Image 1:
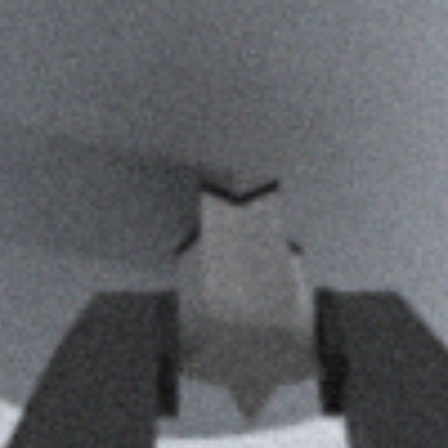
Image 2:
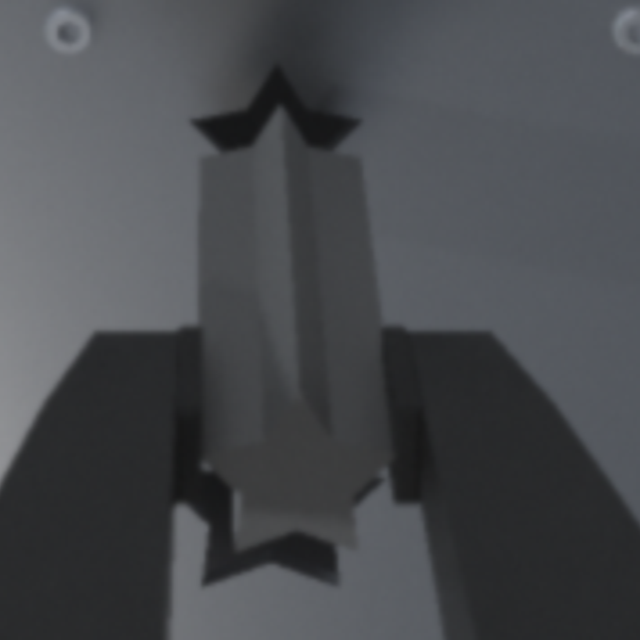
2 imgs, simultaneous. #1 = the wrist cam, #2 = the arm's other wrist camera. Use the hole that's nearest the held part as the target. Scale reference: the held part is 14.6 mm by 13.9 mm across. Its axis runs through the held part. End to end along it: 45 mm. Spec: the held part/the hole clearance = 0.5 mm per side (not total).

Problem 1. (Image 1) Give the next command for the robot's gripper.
It's lined up and straight, so slide it straight in.
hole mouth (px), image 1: [238, 232]
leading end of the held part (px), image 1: [238, 242]
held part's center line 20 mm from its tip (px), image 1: [243, 285]
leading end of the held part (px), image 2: [279, 180]
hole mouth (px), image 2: [275, 145]
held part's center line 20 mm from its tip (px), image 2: [286, 298]
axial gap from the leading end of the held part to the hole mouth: 6.1 mm
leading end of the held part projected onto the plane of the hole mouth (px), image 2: [278, 148]
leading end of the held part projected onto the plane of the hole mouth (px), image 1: [237, 230]
